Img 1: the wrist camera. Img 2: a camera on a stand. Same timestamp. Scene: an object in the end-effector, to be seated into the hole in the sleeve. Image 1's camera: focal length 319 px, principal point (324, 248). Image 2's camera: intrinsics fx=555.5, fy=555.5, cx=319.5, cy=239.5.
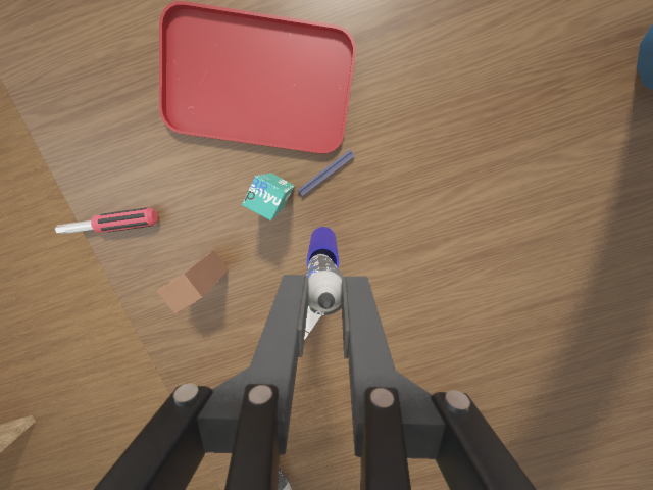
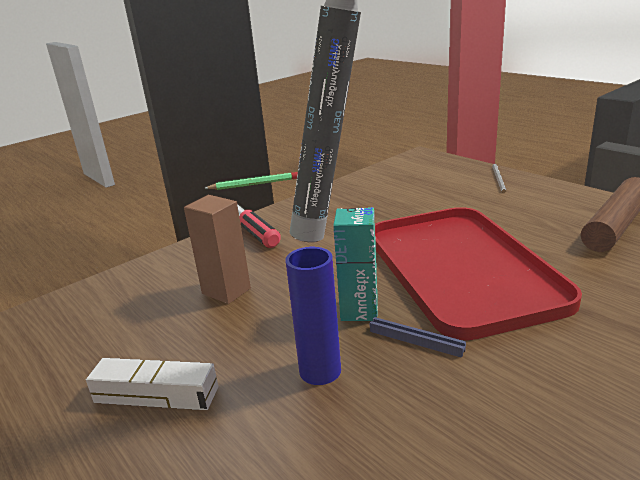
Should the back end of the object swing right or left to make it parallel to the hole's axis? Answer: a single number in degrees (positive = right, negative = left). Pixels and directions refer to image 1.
-1.1

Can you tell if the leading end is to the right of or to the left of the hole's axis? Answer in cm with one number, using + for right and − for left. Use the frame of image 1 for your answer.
-0.1

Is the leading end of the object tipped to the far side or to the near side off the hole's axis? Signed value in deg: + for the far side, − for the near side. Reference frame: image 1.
+13.5

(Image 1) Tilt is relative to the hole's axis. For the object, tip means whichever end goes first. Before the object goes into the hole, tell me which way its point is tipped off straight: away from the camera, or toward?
Away
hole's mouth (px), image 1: (322, 262)
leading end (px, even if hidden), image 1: (320, 266)
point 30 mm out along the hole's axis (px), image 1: (322, 275)
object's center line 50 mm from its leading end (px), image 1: (322, 273)
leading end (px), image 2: (306, 235)
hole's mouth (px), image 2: (308, 257)
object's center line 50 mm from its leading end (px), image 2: (320, 145)
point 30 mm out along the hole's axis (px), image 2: (303, 207)
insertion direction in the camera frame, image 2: [0.08, 0.88, 0.46]
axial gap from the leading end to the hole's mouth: 1.3 cm
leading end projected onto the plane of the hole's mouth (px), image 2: (308, 256)
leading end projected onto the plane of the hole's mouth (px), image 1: (321, 261)
